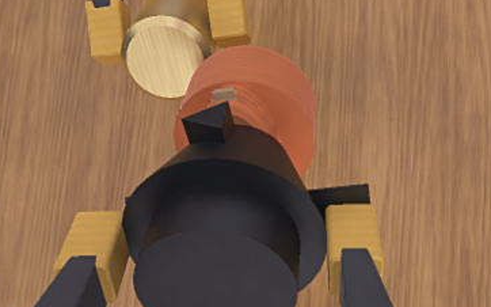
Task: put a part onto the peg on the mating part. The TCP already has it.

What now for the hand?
Swing the part's back end 2° right and 3° to the near side, pivoting on its leading end. Shift the part 24 mm left. Then push it straight on.
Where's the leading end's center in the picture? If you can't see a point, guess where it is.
(251,105)
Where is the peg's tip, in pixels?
(165,62)
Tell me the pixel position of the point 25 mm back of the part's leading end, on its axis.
(240,163)
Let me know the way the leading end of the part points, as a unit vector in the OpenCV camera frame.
[0.03, -0.64, 0.77]
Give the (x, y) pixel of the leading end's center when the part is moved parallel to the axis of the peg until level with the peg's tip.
(253,86)
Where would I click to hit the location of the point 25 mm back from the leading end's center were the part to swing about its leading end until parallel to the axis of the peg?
(246,159)
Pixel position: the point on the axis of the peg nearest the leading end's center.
(159,81)
